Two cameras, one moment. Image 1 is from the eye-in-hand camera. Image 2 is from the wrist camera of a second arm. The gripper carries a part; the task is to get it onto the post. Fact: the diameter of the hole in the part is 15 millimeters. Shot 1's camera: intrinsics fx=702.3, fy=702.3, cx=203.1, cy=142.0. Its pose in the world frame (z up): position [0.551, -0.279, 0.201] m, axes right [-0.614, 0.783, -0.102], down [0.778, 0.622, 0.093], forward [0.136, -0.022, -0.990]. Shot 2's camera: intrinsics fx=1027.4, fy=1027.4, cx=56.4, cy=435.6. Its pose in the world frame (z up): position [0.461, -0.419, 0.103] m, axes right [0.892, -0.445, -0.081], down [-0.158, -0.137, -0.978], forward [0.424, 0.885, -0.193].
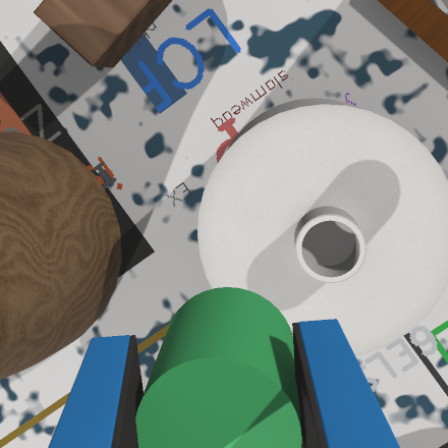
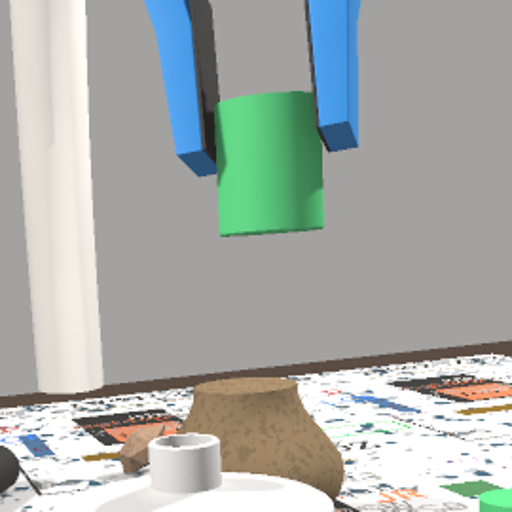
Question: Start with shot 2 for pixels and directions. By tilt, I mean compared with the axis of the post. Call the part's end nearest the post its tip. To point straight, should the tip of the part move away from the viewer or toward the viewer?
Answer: away
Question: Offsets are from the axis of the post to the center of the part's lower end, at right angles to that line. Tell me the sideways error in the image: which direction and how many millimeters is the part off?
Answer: Right, 19 mm
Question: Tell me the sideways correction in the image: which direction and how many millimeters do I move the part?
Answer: Left, 19 mm
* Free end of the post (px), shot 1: [330, 249]
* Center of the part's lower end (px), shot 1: [229, 349]
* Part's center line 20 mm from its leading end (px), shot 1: [219, 418]
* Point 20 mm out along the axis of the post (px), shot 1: [339, 277]
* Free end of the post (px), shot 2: [183, 440]
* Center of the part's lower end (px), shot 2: [271, 232]
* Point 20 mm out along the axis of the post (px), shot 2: [177, 341]
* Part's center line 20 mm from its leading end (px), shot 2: [267, 124]
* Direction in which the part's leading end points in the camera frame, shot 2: [0.07, 0.99, 0.15]
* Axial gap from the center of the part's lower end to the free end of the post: 39 mm
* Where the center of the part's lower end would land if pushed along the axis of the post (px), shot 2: [279, 435]
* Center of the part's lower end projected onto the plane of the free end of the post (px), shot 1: [242, 275]
